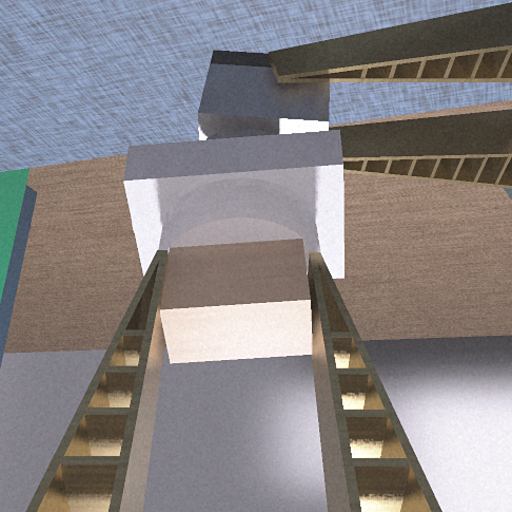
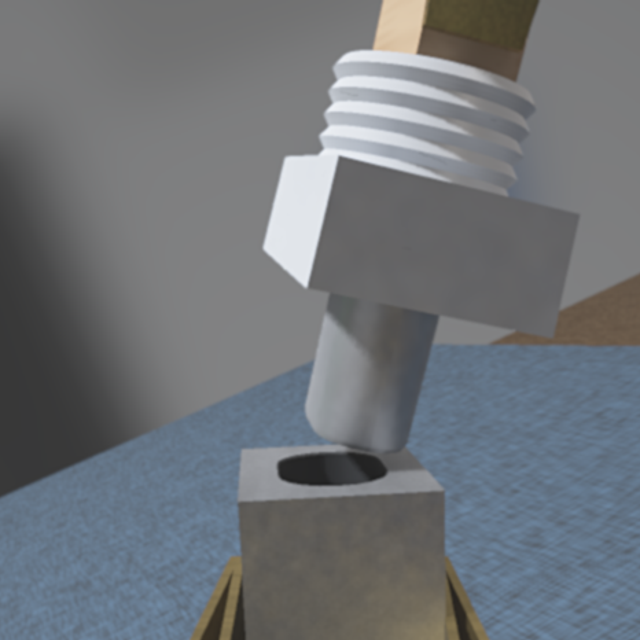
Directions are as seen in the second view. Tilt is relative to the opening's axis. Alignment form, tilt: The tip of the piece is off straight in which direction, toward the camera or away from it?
The tip is off straight by 5° away from the camera.
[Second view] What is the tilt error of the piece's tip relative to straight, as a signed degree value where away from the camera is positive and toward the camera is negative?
+5°
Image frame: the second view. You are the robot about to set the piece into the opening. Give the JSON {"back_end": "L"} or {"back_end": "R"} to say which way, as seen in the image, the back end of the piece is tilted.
{"back_end": "R"}
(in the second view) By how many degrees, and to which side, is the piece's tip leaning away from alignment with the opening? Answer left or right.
14 degrees, left
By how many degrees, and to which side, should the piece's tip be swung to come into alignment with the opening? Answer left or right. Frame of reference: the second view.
14 degrees, right
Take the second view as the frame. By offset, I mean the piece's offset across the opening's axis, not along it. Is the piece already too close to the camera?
No
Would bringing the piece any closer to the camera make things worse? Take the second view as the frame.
No
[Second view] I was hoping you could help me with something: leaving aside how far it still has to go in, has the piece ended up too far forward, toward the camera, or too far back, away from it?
back
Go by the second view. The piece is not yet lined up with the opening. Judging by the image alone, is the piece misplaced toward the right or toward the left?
Toward the right
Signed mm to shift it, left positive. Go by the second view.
4.2 mm
